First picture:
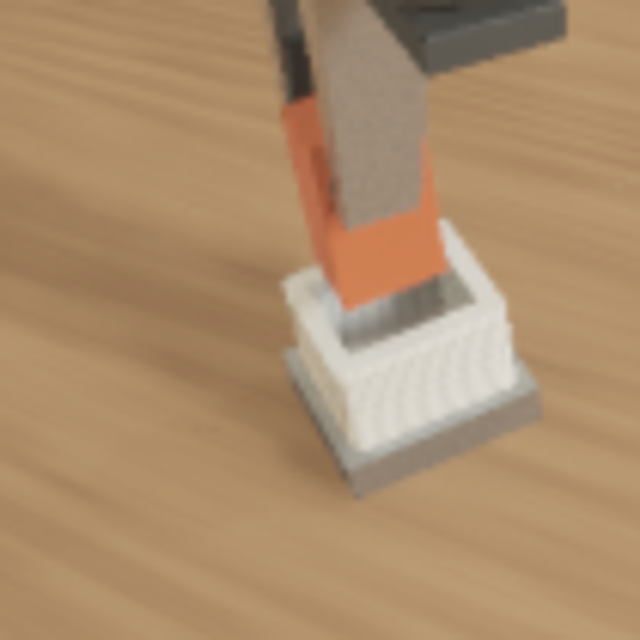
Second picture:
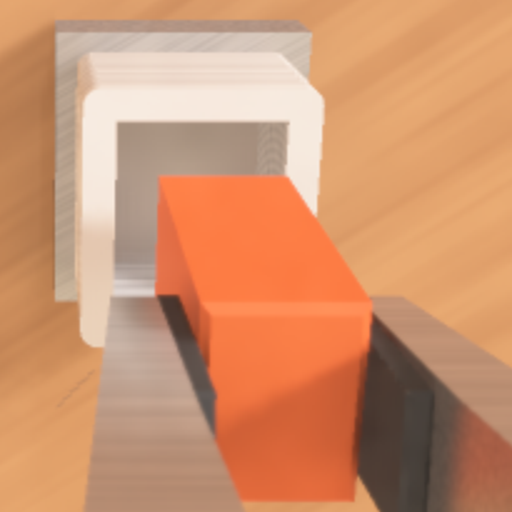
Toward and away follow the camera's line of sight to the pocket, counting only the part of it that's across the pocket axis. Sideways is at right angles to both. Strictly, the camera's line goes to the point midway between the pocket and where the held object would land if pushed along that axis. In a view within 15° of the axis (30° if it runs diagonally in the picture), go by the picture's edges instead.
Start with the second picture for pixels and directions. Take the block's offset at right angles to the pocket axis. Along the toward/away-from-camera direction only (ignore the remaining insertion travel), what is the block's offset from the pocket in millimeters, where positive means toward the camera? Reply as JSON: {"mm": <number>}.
{"mm": -2}

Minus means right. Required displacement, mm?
1 mm

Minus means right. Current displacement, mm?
-1 mm

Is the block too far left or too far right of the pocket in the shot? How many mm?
Right, 1 mm
